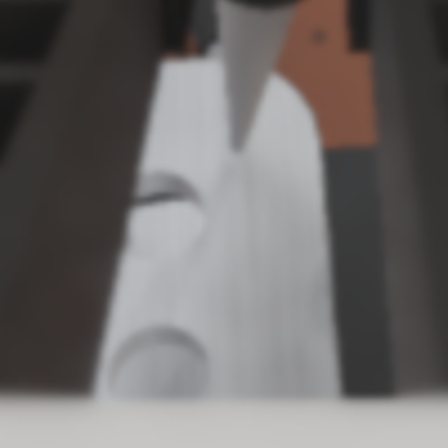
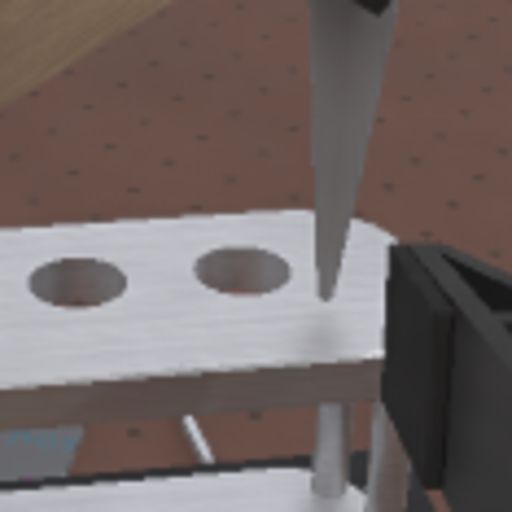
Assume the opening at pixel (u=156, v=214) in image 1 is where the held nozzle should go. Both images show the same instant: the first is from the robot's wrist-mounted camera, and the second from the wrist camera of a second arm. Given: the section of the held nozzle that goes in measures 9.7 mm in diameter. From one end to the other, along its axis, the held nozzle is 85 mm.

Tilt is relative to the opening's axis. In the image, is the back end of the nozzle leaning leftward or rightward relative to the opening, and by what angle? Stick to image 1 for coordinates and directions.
Rightward, 6°

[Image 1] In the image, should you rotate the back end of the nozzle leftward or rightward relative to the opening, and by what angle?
Leftward, 6°

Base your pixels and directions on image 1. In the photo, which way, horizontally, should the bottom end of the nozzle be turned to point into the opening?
Right

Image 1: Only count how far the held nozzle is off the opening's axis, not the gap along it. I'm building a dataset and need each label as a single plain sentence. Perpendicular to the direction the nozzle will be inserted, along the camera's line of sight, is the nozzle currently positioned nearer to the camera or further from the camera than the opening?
It is positioned further from the camera.

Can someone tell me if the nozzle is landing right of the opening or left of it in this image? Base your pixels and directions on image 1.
It's landing right of it.

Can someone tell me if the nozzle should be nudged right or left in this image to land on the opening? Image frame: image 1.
It should be nudged left.

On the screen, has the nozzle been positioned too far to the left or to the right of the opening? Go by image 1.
It has been positioned too far to the right.
